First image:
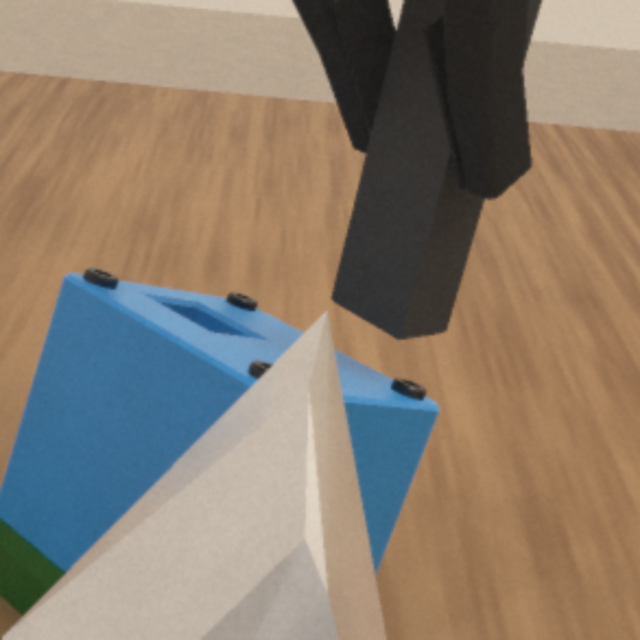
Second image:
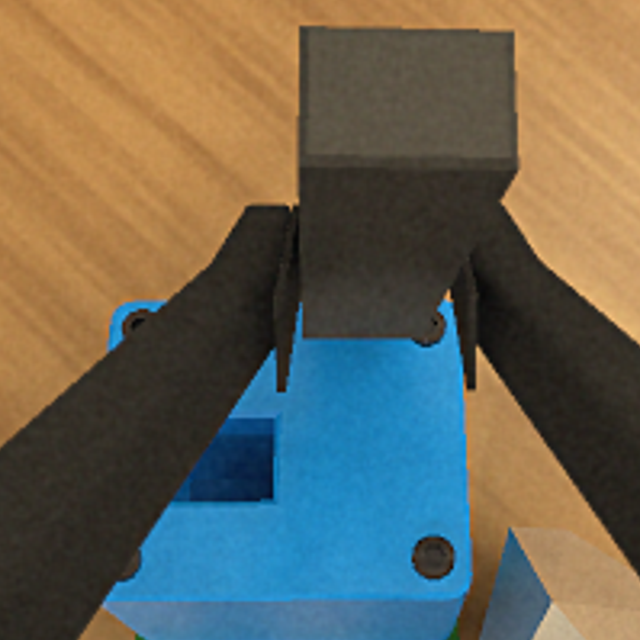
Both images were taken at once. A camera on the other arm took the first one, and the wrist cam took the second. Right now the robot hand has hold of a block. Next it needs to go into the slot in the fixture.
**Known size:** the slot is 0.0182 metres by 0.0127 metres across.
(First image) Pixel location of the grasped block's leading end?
(387, 318)

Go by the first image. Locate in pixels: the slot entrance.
(204, 316)

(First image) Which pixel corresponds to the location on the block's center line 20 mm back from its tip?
(415, 211)

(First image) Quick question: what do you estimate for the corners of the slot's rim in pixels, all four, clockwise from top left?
(147, 295), (198, 303), (262, 337), (211, 330)

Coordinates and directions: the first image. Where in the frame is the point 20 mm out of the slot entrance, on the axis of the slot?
(240, 209)

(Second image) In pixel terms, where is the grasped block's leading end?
(361, 300)

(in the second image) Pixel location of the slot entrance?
(213, 457)

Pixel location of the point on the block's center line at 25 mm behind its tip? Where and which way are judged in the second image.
(369, 262)

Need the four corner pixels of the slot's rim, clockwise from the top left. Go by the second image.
(155, 416), (275, 416), (272, 499), (148, 500)

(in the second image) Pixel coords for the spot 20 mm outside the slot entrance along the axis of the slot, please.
(193, 415)

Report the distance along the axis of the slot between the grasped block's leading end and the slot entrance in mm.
10.2 mm

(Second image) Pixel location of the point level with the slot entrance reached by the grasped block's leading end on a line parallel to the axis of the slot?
(362, 326)

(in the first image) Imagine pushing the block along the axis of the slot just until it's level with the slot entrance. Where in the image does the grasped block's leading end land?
(367, 372)

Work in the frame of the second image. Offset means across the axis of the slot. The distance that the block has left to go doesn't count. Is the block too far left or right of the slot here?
right

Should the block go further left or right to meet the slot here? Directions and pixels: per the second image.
left

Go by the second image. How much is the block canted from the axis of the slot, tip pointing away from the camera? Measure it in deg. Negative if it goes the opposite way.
13

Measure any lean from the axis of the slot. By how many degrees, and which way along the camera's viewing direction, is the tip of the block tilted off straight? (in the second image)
13° away from the camera

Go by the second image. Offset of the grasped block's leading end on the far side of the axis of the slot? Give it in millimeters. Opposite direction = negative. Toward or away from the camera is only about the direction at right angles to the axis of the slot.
15.4

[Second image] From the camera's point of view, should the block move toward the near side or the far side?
Toward the near side.

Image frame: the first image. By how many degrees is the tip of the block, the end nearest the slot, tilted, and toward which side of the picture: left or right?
6° to the right
